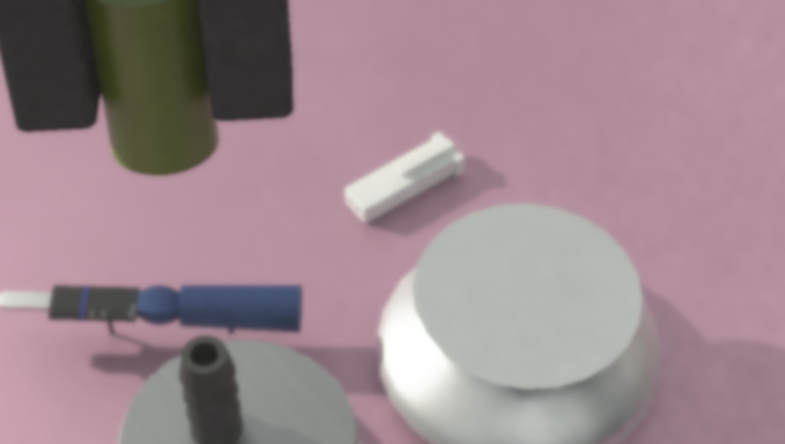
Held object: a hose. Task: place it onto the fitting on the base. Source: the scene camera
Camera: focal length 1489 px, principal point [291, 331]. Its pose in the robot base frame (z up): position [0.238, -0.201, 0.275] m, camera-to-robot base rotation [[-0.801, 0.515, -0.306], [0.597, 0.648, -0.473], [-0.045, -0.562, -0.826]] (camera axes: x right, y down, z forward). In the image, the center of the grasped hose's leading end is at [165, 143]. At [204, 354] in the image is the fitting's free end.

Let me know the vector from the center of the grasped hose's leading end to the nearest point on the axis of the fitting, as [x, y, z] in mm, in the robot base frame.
[-2.6, -4.2, 0.0]
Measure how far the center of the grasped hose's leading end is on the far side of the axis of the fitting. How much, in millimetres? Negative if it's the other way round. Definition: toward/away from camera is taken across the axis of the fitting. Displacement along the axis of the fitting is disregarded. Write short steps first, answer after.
Leading end at [165, 143], fitting at [204, 354]
Gap along the axis ≈ 59.8 mm
Pushed straight on, it lands at [205, 378]
Its miss has a component of 24.0 px toward the camera
Scale that way ≈ 4.89 px/mm
Offset = 24.0 / 4.89 = 4.9 mm
=> -4.9
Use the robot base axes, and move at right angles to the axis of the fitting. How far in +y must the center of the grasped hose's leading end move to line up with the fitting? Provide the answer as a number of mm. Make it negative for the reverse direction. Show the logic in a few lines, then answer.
Move right ≈ 0.4 mm, along [-0.89, 0.45, 0.00]
Move away from the camera ≈ 4.9 mm, along [-0.45, -0.89, 0.00]
y: 0.4 × 0.45 + 4.9 × -0.89 = -4.2 mm
=> -4.2
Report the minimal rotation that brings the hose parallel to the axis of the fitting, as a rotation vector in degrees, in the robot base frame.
[-10, 6, 0]
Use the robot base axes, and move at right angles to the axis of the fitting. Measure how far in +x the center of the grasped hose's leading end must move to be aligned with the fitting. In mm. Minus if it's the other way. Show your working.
Move right ≈ 0.4 mm, along [-0.89, 0.45, 0.00]
Move away from the camera ≈ 4.9 mm, along [-0.45, -0.89, 0.00]
x: 0.4 × -0.89 + 4.9 × -0.45 = -2.6 mm
=> -2.6
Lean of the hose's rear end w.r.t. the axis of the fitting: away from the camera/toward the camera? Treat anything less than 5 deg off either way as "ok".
away
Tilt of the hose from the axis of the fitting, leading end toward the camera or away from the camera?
toward
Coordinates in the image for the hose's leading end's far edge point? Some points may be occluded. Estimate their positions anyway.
[159, 112]
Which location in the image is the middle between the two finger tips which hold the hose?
[157, 95]
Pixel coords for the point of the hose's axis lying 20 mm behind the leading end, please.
[146, 17]
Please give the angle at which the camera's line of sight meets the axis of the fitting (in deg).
34 deg
